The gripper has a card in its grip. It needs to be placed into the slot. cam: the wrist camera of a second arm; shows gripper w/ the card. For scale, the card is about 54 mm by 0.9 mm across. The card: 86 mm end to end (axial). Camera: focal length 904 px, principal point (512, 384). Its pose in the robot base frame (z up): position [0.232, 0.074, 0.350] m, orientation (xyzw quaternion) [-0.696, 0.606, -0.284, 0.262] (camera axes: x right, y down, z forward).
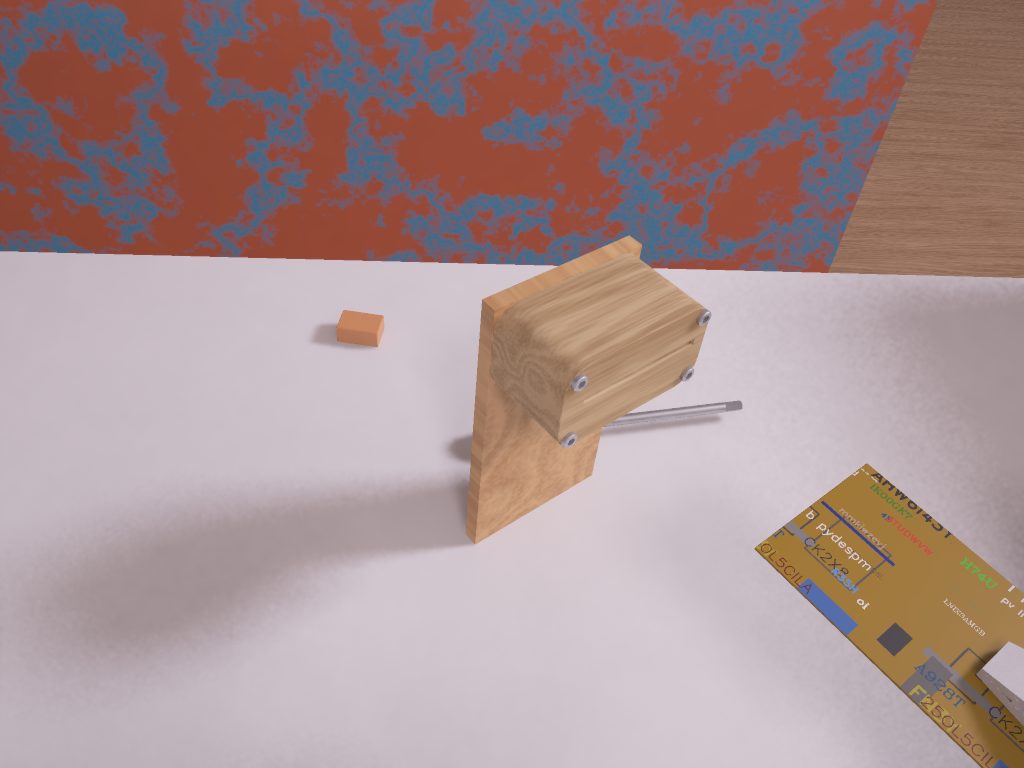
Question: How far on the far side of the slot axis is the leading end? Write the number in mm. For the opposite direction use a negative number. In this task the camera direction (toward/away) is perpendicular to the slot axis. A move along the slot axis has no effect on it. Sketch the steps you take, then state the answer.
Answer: Leading end at (812, 504), slot at (641, 370)
Gap along the axis ≈ 80.8 mm
Pushed straight in, it lands at (632, 354)
Its miss has a component of 16.9 px towards the camera
Scale that way ≈ 1.25 px/mm
Offset = 16.9 / 1.25 = 13.5 mm
Answer: -13.5
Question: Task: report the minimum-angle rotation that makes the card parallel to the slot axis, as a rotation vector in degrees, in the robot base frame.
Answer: [-2, 2, 0]
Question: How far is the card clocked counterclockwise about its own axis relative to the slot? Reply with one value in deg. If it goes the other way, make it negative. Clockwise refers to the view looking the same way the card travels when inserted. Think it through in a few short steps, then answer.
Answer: Across its leading end, its midline runs from (757, 545) to (863, 465)
Matched to the slot, that would run from (758, 543) to (862, 467)
So it's rolled about 2° counterclockwise
Answer: +2
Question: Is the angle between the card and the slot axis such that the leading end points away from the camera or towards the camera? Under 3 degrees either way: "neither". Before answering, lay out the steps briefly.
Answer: If it were straight, the card would be seen about 77° from end-on
It's seen about 79° from end-on
Its back end leans 79 - 77 = 2° away from the camera, so its leading end points towards the camera
Answer: neither
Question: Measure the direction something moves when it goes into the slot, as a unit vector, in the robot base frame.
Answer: [0.72, 0.70, 0.00]
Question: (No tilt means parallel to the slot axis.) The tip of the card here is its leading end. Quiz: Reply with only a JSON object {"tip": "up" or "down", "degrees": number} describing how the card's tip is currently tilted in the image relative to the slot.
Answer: {"tip": "up", "degrees": 2}
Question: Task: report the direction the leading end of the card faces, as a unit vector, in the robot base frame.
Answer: [0.71, 0.70, 0.06]
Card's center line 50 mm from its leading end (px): (950, 626)
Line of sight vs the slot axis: 64 degrees
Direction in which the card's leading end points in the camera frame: [-0.61, -0.63, 0.48]
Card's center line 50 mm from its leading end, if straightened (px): (954, 621)
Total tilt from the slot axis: 3 degrees
